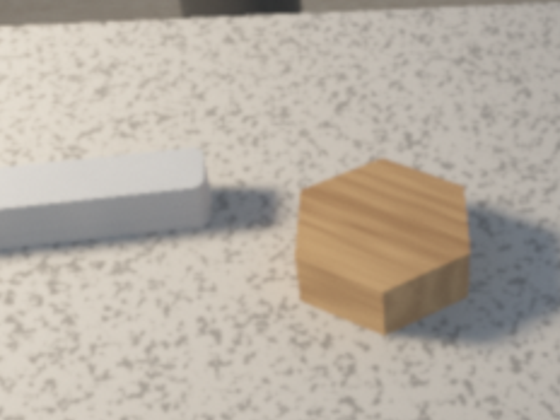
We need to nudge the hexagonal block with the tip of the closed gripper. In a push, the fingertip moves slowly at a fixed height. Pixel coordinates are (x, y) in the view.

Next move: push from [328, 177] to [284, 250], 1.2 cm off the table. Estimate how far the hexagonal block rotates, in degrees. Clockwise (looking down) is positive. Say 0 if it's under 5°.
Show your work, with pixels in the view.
In the view, it goes mostly down.
The center of mass is at [383, 242].
The push's line passes left of the center of mass.
Pushing down, left of the center of mass, turns it counterclockwise.
Answer: -31
